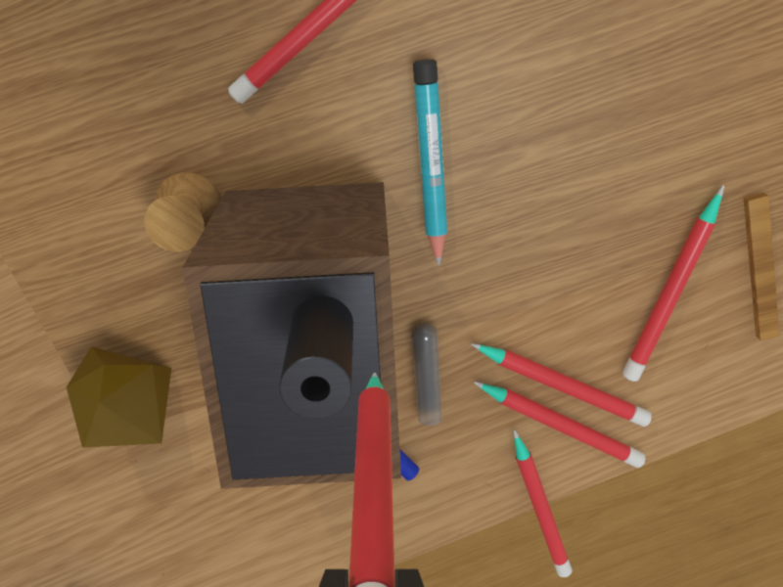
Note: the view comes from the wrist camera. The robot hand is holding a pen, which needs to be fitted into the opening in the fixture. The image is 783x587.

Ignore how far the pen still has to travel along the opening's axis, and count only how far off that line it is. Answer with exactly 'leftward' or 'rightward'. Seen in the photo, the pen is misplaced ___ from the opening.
rightward

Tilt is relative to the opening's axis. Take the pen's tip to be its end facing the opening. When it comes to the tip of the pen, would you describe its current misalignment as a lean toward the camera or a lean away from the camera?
Away

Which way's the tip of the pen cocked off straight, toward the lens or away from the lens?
Away

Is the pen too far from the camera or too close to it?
Too close to the camera, by 8 mm.
